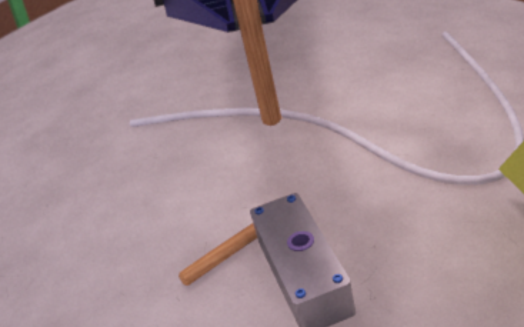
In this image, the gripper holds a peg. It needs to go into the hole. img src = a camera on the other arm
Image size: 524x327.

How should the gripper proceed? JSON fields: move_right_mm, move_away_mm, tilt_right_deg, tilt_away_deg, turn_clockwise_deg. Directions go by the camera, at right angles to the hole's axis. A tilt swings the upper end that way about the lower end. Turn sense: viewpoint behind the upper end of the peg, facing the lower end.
{"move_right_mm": 0.4, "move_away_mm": -8.6, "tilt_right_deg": 1, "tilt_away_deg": 3, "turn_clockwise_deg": 0}
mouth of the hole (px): (300, 240)
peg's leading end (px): (272, 122)
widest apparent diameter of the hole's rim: 18 px
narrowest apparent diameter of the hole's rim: 12 px
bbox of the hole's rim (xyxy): [291, 233, 309, 246]
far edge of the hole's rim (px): (299, 234)
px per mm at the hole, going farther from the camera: 1.2
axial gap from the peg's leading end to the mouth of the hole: 71.5 mm
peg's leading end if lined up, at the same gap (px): (275, 130)
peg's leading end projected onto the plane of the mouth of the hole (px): (297, 230)
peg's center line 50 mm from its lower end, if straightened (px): (253, 28)
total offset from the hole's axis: 8.6 mm
